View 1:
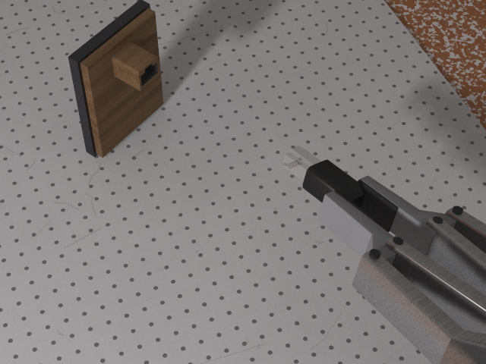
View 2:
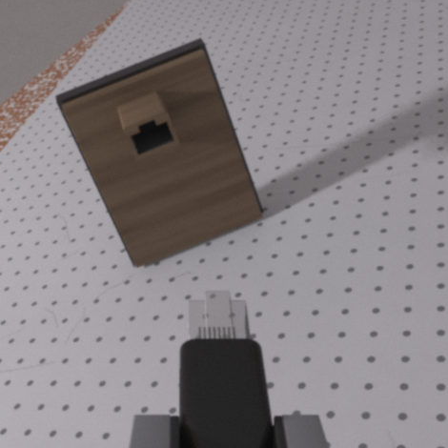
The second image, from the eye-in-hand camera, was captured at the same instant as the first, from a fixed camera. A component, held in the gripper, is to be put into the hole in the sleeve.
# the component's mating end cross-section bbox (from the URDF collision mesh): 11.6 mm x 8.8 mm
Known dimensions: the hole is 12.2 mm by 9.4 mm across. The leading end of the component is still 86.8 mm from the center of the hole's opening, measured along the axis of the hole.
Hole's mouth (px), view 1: x=149, y=74
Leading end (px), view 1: x=291, y=156
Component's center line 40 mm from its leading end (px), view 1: x=354, y=203
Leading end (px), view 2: x=216, y=312
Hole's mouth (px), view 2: x=152, y=138
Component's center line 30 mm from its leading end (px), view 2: x=224, y=427
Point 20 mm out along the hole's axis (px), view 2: x=162, y=167
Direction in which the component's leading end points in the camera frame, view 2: [0.00, -0.40, 0.91]
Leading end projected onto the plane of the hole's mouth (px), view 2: x=154, y=137
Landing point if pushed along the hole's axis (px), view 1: x=150, y=73

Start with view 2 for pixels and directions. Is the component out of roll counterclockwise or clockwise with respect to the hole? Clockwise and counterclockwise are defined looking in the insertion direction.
Clockwise

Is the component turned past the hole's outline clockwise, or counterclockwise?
clockwise

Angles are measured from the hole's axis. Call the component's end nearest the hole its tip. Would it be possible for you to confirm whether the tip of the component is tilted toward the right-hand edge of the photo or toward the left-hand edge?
It is tilted toward the right-hand edge.

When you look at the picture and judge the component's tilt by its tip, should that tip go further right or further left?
The tip should go further left.

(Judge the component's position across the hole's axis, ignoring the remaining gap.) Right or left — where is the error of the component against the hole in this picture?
Right

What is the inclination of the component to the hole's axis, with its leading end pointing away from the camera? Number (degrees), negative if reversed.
3

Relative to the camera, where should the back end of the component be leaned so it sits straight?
Away from the camera

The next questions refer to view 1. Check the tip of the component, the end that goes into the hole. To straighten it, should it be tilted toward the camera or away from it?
Toward the camera
